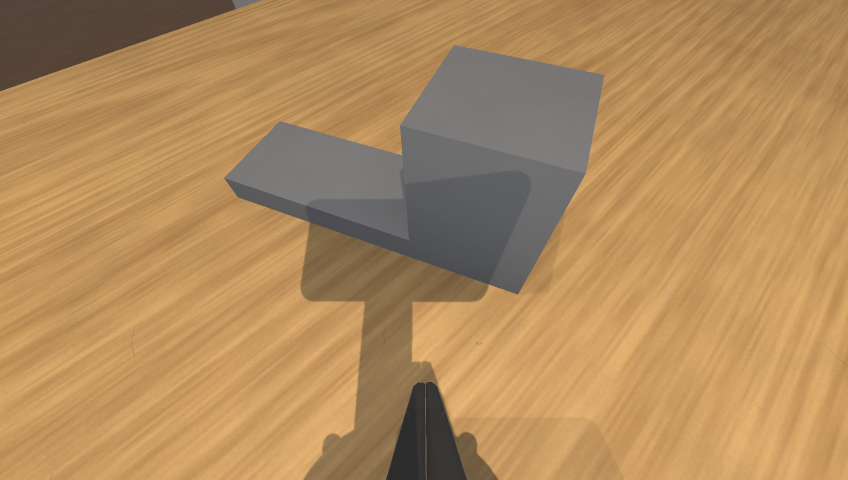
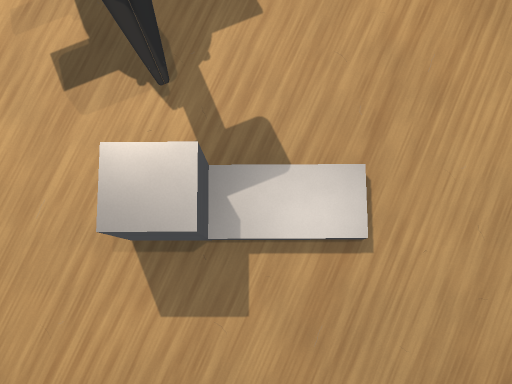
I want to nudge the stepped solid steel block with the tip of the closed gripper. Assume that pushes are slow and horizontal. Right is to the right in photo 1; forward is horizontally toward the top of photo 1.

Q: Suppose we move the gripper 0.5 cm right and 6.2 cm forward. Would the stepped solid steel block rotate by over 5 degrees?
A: No.

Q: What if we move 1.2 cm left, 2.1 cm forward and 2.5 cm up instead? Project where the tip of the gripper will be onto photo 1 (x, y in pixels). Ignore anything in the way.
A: (376, 276)
